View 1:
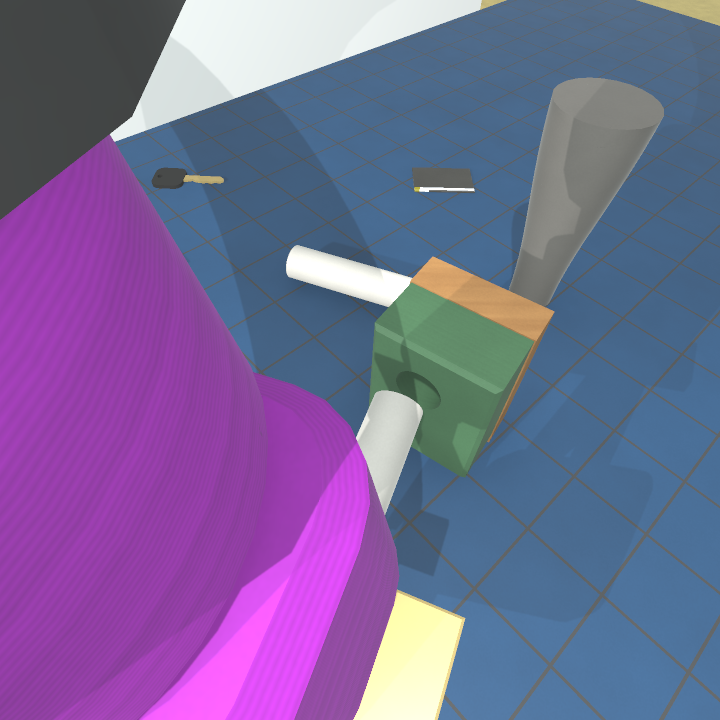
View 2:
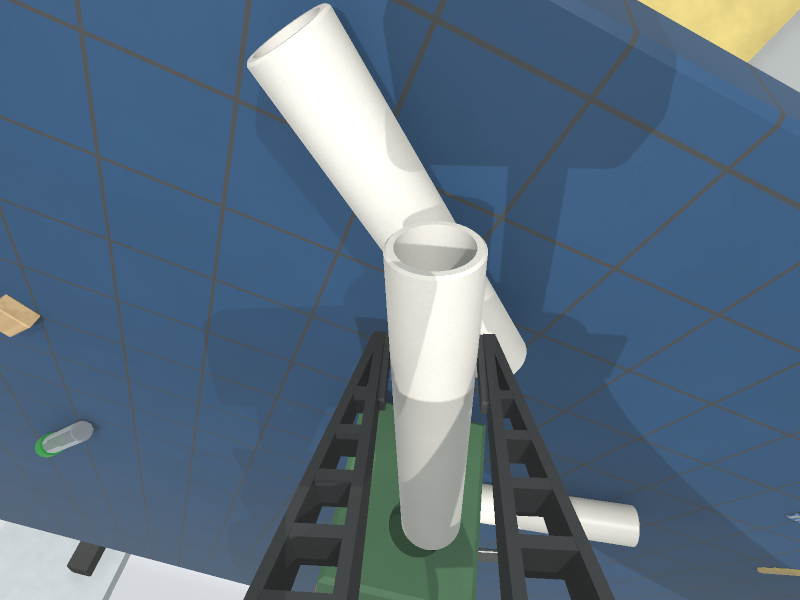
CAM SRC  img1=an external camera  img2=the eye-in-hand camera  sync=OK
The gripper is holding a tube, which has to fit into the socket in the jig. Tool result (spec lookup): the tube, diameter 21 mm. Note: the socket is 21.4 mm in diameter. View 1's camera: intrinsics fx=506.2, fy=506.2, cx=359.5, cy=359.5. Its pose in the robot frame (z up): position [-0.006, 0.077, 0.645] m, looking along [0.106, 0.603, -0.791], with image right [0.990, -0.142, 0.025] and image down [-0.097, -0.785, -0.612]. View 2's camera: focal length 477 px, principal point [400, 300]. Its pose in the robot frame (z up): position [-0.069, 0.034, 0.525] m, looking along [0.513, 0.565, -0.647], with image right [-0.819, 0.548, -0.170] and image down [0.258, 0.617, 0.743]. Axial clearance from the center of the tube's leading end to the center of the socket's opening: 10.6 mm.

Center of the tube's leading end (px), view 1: [398, 404]
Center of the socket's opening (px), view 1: [417, 390]
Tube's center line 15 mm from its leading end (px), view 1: [385, 437]
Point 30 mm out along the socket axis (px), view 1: [378, 443]
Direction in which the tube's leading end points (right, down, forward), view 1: [0.38, -0.81, 0.45]
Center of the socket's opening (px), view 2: [417, 525]
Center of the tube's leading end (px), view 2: [430, 519]
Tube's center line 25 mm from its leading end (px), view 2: [431, 483]
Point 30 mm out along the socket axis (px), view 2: [434, 501]
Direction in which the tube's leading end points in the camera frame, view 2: [0.03, 0.76, 0.64]
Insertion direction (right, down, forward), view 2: [-0.15, 0.63, 0.76]
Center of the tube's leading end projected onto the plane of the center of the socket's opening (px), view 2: [424, 527]
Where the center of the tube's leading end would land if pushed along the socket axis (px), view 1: [411, 387]

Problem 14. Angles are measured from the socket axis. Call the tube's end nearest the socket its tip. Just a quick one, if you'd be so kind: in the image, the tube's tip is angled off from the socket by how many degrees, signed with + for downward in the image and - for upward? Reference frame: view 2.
+10°

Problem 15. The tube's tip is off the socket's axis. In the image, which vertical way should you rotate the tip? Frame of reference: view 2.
Up

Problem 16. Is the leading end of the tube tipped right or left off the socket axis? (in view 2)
Right

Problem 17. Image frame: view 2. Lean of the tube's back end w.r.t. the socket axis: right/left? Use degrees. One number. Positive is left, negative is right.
11

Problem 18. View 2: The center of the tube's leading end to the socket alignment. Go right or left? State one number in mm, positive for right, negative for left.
-2.9

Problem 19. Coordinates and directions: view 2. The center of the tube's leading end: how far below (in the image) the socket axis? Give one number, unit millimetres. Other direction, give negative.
0.5

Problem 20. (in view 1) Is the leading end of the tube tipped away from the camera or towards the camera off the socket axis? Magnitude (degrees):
5 deg towards
